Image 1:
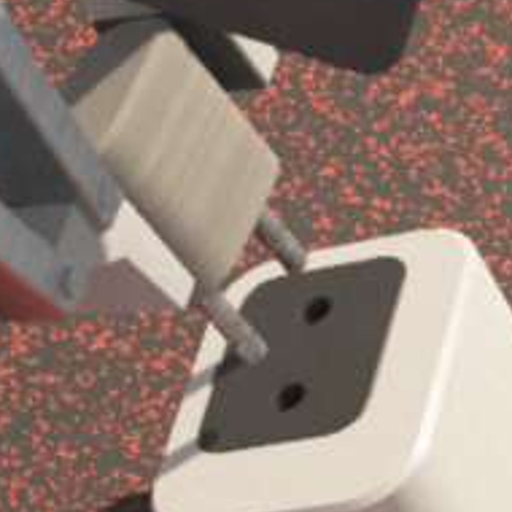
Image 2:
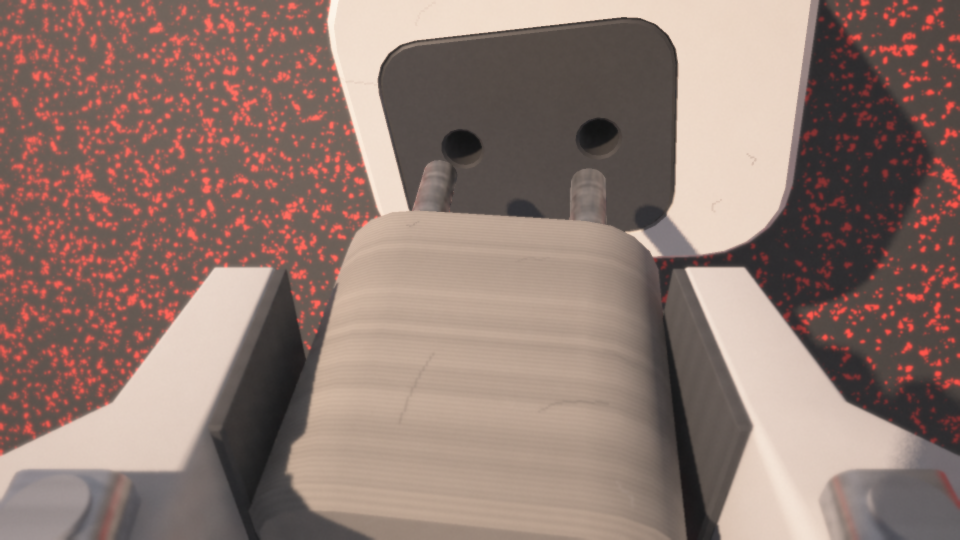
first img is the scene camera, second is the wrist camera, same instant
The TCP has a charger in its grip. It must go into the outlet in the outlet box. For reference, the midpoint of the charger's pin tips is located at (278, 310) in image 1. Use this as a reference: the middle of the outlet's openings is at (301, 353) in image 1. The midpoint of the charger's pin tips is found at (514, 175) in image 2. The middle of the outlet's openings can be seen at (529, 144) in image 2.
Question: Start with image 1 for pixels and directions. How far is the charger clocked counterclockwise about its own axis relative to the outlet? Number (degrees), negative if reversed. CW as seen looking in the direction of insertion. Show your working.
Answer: Across its tip, its midline runs from (252, 366) to (303, 256)
Matched to the outlet, that would run from (261, 364) to (294, 258)
So it's rolled about 9° clockwise
Final answer: -9

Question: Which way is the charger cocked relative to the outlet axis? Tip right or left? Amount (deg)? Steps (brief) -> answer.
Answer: Tip at (278, 310)
30 mm back along its center line: (170, 181)
If it were straight, that would be at (190, 175)
The difference has a component of 20.8 px left
At about 6.6 px/mm, that's 20.8 / 6.6 = 3.2 mm
Its back end leans asin(3.2 / 30) = 6° that way, so its tip points right
Final answer: 6° right

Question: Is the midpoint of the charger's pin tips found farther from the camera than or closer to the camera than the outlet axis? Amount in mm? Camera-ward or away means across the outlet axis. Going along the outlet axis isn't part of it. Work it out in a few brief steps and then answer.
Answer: Image 1: tip at (278, 310), outlet at (301, 353)
Image 2: tip at (514, 175), outlet at (529, 144)
Let g be the gap along the axis, d the offset away from image 1's camera, and s the offset to the right in image 1
s ≈ 0.7 mm
In image 1 it looks 7.5 mm out along the axis: 0.81 g + 0.59 d = 7.5
In image 2 it looks -1.2 mm across the axis (right is positive): -0.63 d - 0.78 s = -1.2
Solving: g = 8.5 mm, d = 1.0 mm
Final answer: 1.0 mm farther

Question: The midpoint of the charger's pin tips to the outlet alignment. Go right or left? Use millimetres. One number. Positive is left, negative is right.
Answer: 0.7

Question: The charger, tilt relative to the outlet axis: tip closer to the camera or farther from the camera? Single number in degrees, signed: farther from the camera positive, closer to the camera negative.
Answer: -4

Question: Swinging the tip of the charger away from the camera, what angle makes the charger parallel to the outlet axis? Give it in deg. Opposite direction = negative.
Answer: 4
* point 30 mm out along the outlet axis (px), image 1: (215, 220)
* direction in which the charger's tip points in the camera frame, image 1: [0.56, 0.64, 0.52]
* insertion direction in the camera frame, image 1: [0.46, 0.67, 0.58]
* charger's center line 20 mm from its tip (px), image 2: (499, 287)
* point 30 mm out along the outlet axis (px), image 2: (504, 277)
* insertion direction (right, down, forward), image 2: [0.15, -0.61, 0.78]
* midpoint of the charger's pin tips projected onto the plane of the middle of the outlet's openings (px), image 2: (520, 145)
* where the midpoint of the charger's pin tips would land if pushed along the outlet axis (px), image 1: (302, 347)

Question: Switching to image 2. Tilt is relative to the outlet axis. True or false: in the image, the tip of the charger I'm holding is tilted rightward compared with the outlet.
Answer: False

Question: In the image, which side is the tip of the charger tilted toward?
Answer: Left
